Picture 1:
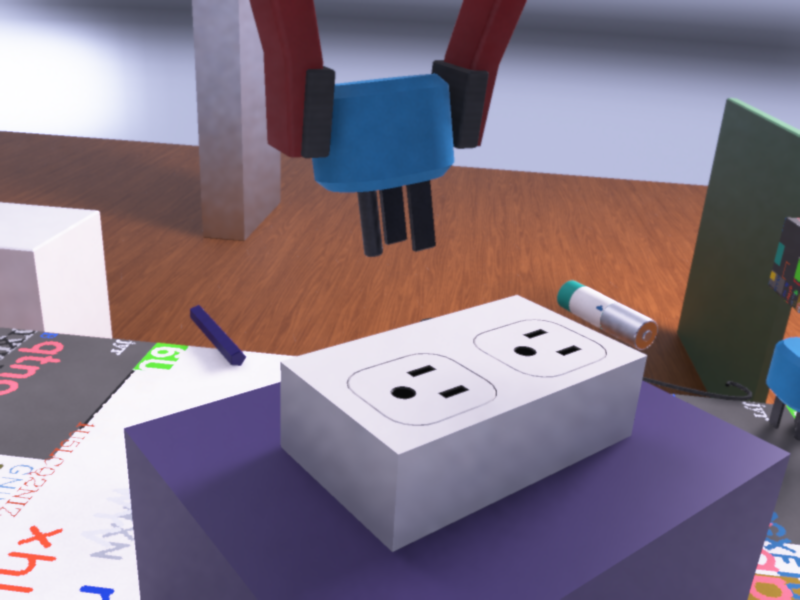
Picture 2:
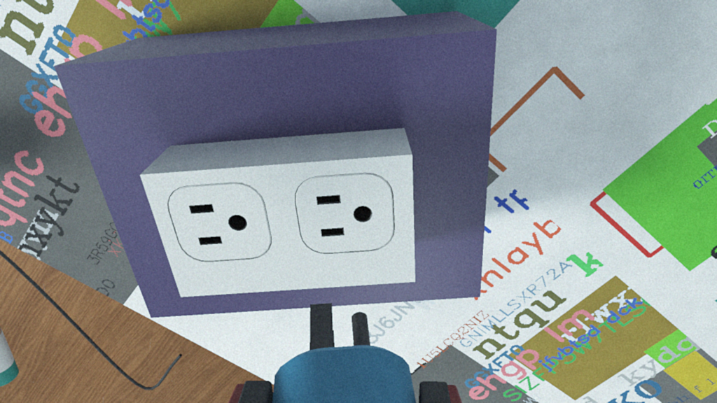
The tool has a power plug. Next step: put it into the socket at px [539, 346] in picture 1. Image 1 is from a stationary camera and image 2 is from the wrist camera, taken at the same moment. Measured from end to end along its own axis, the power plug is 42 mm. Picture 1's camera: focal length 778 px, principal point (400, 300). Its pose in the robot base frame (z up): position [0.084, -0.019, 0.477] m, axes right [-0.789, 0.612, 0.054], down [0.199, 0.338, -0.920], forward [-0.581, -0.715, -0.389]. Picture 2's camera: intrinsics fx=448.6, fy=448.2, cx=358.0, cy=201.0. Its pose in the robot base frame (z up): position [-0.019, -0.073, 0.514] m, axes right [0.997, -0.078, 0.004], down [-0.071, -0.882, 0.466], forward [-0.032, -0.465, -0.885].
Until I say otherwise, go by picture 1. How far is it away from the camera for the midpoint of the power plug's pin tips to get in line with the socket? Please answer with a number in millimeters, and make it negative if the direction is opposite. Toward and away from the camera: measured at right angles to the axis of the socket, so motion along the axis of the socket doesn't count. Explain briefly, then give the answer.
Picture 1: tip at (393, 250), socket at (539, 346)
Picture 2: tip at (339, 317), socket at (220, 224)
Let g be the gap along the axis, d the offset away from picture 1's camera, and s the offset to the right in picture 1
s ≈ -41.2 mm
In picture 1 it looks 18.8 mm out along the axis: 0.9 g + 0.42 d + 0.04 s = 18.8
In picture 2 it looks 10.0 mm out along the axis: 0.57 g + 0.81 d - 0.14 s = 10.0
Solving: g = 30.2 mm, d = -16.0 mm
=> 16.0
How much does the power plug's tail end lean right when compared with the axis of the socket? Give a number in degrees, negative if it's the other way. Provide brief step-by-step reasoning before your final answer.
Tip at (393, 250)
30 mm back along its center line: (380, 130)
If it were straight, that would be at (399, 131)
The difference has a component of 20.1 px left
At about 4.13 px/mm, that's 20.1 / 4.13 = 4.9 mm
Its tail end leans asin(4.9 / 30) = 9° that way, so its tip points right
=> -9
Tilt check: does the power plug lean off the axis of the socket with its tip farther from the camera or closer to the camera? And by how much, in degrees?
Closer, 5 degrees
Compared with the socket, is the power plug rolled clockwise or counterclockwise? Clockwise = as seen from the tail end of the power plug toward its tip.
Clockwise
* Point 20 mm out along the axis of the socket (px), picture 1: (548, 280)
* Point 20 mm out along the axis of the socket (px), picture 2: (203, 257)
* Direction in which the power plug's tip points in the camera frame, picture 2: [-0.08, -0.60, 0.79]
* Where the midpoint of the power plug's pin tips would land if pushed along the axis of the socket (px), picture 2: (342, 259)
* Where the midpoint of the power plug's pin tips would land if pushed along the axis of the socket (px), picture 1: (387, 355)
